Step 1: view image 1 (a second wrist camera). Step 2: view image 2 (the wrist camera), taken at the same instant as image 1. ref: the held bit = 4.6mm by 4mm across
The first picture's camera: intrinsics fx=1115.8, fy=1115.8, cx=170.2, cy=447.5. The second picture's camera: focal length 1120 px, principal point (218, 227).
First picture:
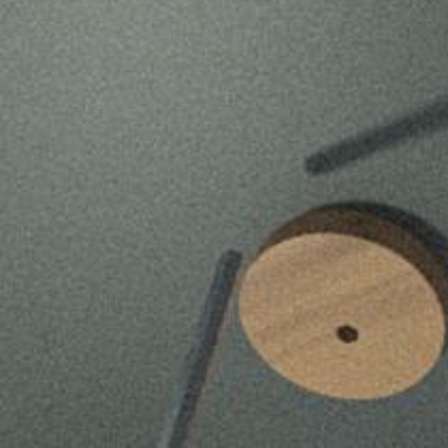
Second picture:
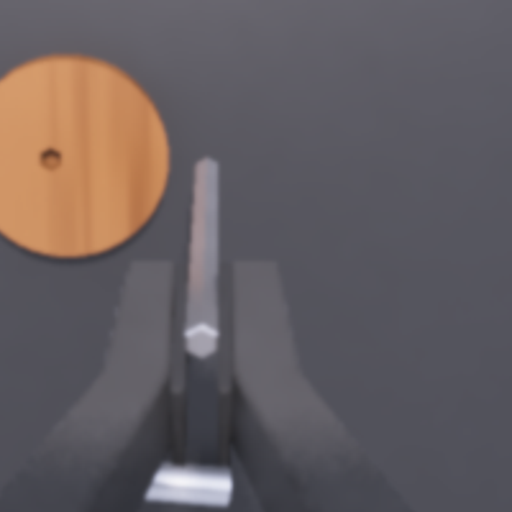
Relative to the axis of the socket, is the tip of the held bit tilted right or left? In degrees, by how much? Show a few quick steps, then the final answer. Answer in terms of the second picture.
Tip at (207, 169)
50 mm back along its center line: (204, 269)
If it were straight, that would be at (233, 249)
The difference has a component of 29.0 px left
At about 7.0 px/mm, that's 29.0 / 7.0 = 4.1 mm
Its rear end leans asin(4.1 / 50) = 5° that way, so its tip points right
Final answer: Right, 5°
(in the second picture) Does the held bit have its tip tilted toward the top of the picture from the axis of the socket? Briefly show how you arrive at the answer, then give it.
Tip at (207, 169)
50 mm back along its center line: (204, 269)
If it were straight, that would be at (233, 249)
The difference has a component of 19.4 px toward the bottom of the picture
At about 6.68 px/mm, that's 19.4 / 6.68 = 2.9 mm
Its rear end leans asin(2.9 / 50) = 3° that way, so its tip points toward the top of the picture
Final answer: Yes
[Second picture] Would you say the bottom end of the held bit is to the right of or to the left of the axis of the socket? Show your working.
Tip at (207, 169), socket at (50, 159)
Gap along the axis ≈ 13.0 mm
Pushed straight in, it lands at (202, 153)
Its miss has a component of 151.7 px right
Scale that way ≈ 5.15 px/mm
Offset = 151.7 / 5.15 = 29.5 mm
Final answer: Right
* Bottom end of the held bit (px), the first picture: (233, 259)
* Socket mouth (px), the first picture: (347, 334)
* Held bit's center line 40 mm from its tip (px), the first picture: (180, 427)
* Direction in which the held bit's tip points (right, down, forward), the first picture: [0.23, -0.73, 0.64]
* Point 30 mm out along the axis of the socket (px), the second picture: (40, 198)
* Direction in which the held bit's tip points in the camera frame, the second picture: [0.00, -0.34, 0.94]
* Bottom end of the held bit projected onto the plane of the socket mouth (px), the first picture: (254, 216)
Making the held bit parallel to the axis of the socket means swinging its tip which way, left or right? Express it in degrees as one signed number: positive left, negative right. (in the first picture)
-6
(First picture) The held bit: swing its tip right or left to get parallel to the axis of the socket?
Right
